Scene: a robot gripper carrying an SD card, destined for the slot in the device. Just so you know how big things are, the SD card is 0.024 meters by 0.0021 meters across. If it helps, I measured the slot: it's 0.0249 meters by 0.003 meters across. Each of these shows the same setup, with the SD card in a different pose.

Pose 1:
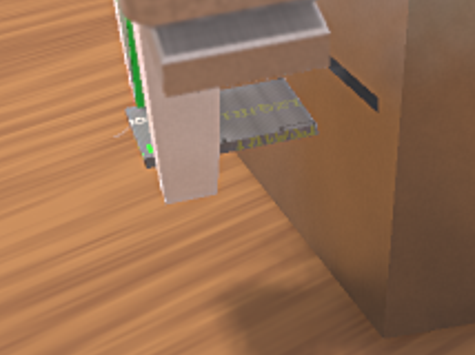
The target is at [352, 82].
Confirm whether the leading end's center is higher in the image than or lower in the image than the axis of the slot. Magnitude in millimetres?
Lower, 3.2 mm
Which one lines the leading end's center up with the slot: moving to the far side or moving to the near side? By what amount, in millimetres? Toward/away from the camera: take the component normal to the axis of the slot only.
Far side, 4.3 mm
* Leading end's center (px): [300, 105]
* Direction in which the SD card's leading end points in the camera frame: [0.97, -0.20, 0.16]

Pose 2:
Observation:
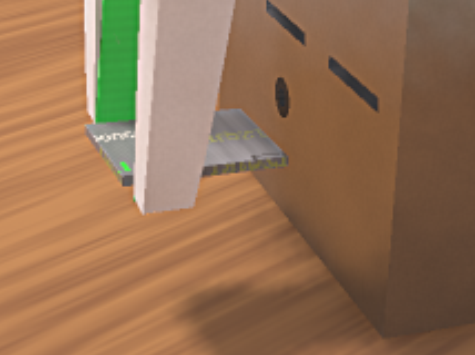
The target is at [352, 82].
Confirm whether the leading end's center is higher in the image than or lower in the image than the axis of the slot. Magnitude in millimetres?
Lower, 8.3 mm
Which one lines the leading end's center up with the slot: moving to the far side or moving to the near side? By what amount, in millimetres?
Near side, 1.5 mm
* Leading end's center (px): [263, 136]
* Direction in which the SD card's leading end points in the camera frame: [0.92, -0.12, 0.37]

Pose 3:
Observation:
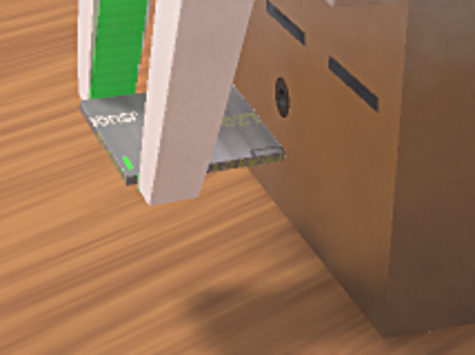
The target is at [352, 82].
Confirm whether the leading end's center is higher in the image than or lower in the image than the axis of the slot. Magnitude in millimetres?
Lower, 5.0 mm
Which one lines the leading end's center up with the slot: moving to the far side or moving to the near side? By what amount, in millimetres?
Near side, 2.5 mm
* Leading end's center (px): [257, 119]
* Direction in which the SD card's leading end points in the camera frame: [0.88, -0.15, 0.45]

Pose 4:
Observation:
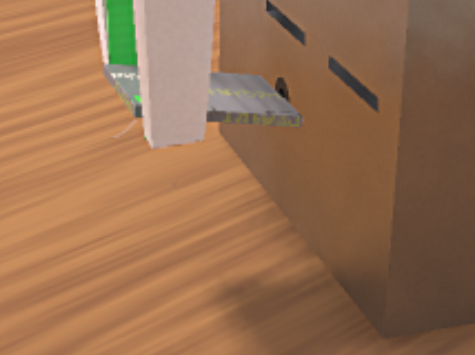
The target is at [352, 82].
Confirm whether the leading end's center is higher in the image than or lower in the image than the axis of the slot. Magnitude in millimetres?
Lower, 1.9 mm
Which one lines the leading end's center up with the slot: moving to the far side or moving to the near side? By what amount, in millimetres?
Far side, 1.8 mm
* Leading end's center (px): [280, 100]
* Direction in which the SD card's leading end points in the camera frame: [0.93, 0.04, 0.37]

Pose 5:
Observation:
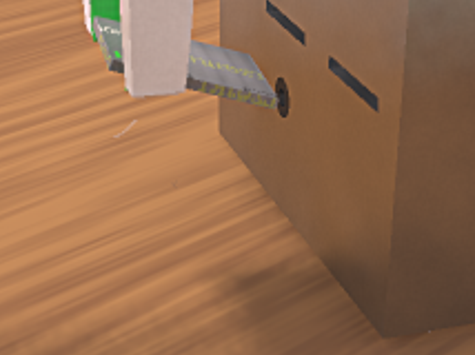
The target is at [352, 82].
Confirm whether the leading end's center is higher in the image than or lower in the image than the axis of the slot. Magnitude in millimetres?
Higher, 2.2 mm
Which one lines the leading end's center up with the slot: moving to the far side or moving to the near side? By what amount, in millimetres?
Far side, 0.8 mm
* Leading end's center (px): [262, 81]
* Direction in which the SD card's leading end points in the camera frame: [0.92, 0.19, 0.34]

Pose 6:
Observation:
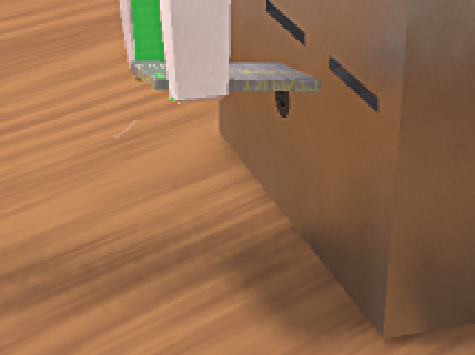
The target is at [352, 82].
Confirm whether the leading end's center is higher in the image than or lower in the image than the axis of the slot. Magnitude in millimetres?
Higher, 2.2 mm
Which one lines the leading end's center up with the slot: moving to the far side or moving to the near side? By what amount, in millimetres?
Near side, 4.7 mm
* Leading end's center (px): [301, 77]
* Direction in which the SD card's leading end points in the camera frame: [0.96, -0.01, 0.29]

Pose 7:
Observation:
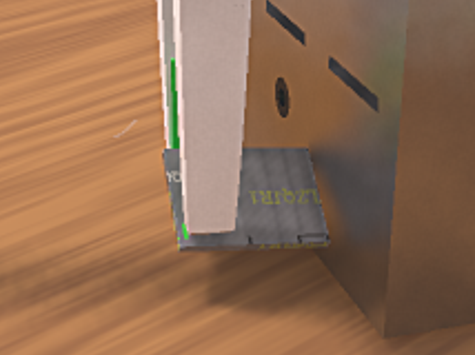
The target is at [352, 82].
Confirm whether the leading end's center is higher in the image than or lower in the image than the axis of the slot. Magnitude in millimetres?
Lower, 22.0 mm
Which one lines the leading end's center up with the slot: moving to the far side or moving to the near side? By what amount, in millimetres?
Near side, 23.5 mm
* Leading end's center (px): [317, 196]
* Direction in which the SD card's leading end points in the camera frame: [0.96, -0.02, 0.29]

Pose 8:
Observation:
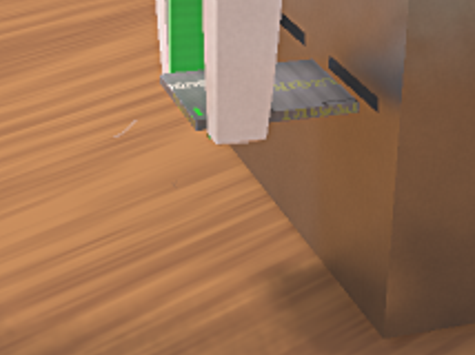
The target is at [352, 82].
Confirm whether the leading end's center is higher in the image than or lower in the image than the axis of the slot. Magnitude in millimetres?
0.0 mm
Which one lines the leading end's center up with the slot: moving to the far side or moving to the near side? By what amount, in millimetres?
0.0 mm
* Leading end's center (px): [335, 84]
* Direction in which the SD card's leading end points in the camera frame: [0.94, -0.12, 0.31]
